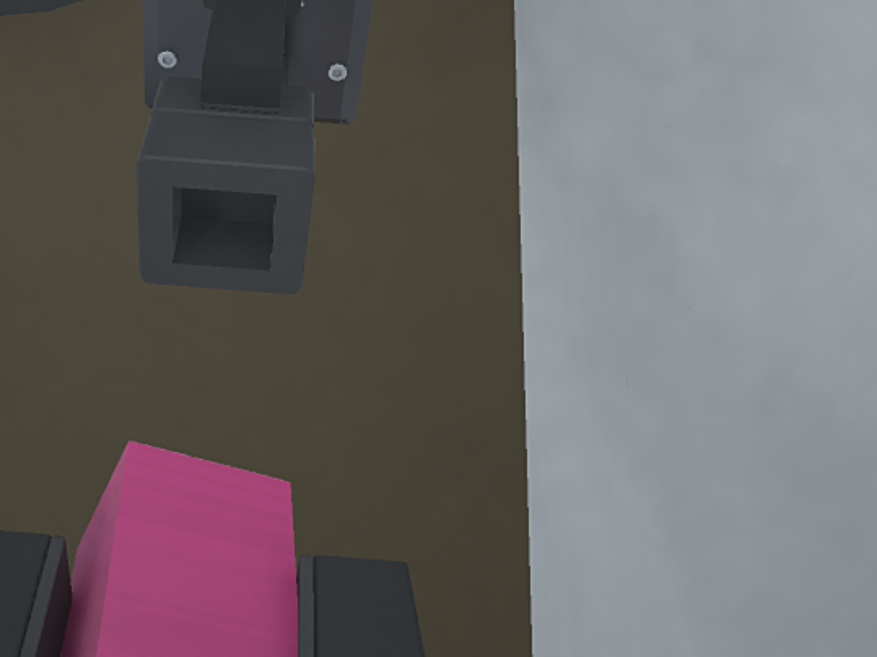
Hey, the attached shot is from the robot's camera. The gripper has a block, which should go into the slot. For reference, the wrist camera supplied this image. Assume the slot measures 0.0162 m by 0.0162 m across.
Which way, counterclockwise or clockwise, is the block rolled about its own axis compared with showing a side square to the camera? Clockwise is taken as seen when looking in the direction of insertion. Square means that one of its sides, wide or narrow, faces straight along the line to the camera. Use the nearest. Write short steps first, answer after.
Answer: Across its tip, its midline runs from [108, 492] to [252, 527]
Square to the camera, that would run from [105, 507] to [257, 512]
So it's rolled about 17° clockwise
So: clockwise

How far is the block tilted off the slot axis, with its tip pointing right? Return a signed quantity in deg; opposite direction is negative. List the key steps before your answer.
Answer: Tip at [182, 510]
10 mm back along its center line: [174, 621]
If it were straight, that would be at [166, 628]
The difference has a component of 6.7 px right
At about 12.0 px/mm, that's 6.7 / 12.0 = 0.6 mm
Its rear end leans asin(0.6 / 10) = 3° that way, so its tip points left
So: -3

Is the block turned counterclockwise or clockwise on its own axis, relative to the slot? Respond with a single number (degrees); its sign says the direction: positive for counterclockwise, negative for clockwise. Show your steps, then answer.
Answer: Across its tip, its midline runs from [108, 492] to [252, 527]
Matched to the slot, that would run from [105, 508] to [258, 511]
So it's rolled about 19° clockwise
So: -19

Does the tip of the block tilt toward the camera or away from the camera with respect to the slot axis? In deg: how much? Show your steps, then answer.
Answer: If it were straight, the block would be seen about 61° from end-on
It's seen about 54° from end-on
Its rear end leans 61 - 54 = 7° toward the camera, so its tip points away from the camera
So: away, 7 degrees

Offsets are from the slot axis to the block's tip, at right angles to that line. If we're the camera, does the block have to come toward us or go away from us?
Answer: away from us
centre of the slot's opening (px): [222, 230]
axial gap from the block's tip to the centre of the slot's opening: 52.9 mm
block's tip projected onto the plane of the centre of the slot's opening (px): [228, 162]
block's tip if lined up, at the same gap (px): [177, 584]
